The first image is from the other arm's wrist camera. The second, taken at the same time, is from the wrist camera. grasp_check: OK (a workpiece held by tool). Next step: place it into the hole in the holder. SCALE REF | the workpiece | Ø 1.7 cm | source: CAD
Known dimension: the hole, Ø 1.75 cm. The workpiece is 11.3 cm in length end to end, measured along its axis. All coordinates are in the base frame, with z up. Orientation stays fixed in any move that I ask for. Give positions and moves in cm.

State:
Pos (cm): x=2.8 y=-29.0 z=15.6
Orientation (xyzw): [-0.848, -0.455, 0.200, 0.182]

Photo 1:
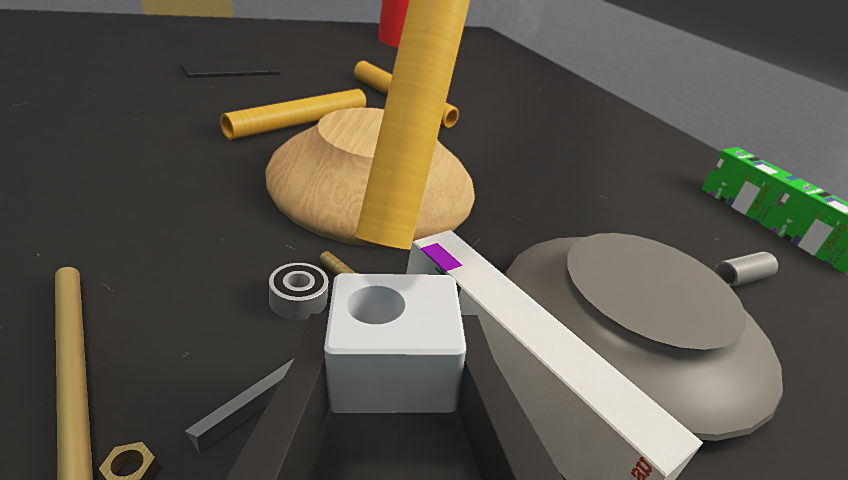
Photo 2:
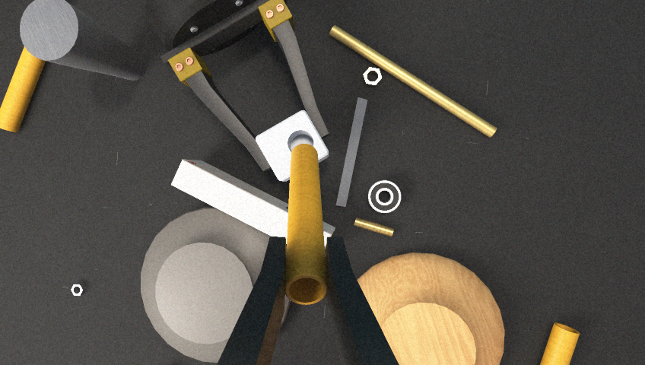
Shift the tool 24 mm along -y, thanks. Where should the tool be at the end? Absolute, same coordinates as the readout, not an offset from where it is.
x=2.8 y=-31.4 z=15.6
